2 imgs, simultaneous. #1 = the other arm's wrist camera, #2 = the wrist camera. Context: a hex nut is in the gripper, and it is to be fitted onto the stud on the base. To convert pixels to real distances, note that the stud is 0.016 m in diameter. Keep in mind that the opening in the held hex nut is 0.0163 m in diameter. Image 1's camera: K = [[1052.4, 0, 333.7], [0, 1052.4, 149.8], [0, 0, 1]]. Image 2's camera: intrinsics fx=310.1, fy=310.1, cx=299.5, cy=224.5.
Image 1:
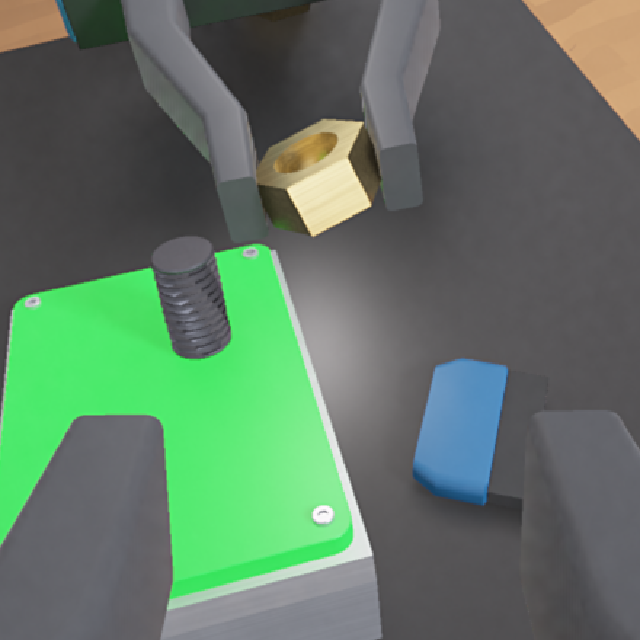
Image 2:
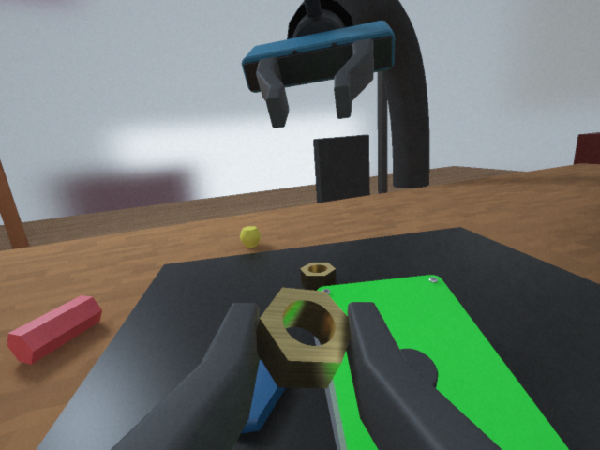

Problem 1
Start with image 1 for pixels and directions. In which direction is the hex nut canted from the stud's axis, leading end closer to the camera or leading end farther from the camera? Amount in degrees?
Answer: closer, 3.9°
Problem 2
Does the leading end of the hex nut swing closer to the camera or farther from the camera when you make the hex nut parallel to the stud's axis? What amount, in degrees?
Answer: farther, 3.9°
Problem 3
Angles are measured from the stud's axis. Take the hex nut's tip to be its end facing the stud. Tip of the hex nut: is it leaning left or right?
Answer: Right.
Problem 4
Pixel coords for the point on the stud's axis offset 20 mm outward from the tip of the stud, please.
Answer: [164, 180]
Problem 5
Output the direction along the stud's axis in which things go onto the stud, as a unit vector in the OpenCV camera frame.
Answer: [0.13, 0.88, 0.46]
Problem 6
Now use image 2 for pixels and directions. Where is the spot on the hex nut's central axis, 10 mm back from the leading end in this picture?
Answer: [306, 329]
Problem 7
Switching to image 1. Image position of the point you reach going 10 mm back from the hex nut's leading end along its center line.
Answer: [312, 165]
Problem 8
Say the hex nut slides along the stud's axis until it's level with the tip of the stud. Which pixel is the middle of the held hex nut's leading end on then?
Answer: [335, 230]
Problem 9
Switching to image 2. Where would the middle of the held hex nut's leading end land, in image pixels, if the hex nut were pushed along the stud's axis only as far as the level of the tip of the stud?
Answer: [299, 365]
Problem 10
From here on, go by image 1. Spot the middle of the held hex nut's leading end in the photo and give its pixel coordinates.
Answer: [330, 199]
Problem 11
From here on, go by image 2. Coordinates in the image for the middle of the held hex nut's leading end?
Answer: [298, 348]
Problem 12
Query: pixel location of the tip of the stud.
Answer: [413, 367]
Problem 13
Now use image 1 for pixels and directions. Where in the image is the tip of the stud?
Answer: [181, 252]
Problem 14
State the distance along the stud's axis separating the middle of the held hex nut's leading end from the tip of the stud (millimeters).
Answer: 9 mm
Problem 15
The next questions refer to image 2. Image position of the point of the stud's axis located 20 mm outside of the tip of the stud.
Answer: [422, 325]
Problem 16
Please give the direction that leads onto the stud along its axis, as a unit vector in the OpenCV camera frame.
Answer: [0.05, 0.86, 0.51]
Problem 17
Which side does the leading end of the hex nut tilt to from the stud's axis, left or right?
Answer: left
